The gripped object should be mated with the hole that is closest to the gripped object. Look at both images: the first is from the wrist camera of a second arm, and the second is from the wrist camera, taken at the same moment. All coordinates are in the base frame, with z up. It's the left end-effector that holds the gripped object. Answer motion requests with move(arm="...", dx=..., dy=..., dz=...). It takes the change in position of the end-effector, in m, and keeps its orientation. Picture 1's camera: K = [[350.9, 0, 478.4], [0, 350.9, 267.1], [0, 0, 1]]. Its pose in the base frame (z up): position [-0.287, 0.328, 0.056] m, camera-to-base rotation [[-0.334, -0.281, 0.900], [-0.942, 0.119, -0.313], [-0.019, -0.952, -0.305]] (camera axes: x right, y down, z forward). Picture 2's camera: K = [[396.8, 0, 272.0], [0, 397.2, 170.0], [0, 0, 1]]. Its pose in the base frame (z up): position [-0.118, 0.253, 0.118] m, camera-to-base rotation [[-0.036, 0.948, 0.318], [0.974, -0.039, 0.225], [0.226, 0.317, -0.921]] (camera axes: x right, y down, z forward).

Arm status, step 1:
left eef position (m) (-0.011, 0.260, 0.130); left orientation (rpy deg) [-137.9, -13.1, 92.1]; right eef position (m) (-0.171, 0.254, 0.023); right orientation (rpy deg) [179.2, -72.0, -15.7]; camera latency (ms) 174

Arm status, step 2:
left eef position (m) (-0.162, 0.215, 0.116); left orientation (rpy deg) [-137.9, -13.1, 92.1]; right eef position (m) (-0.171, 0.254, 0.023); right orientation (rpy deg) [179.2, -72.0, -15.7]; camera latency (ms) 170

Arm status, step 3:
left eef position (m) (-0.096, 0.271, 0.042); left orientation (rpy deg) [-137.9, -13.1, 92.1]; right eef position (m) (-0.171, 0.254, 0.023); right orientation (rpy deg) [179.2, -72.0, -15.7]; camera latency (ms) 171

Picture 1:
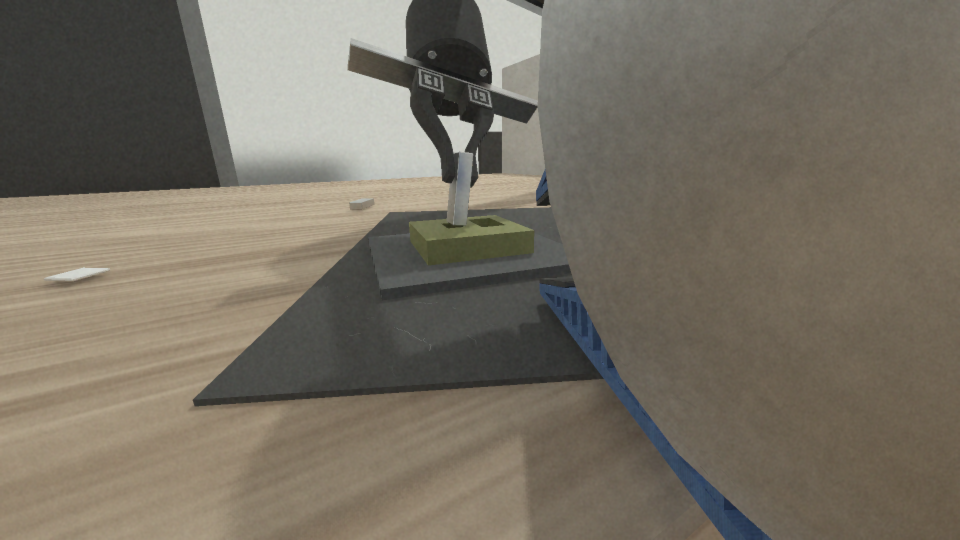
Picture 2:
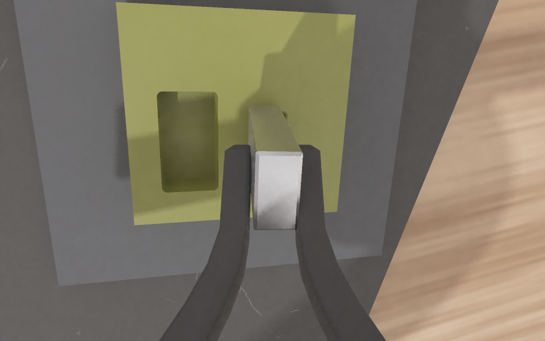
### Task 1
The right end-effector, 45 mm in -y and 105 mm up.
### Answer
move(arm="right", dx=0.000, dy=-0.045, dz=0.105)
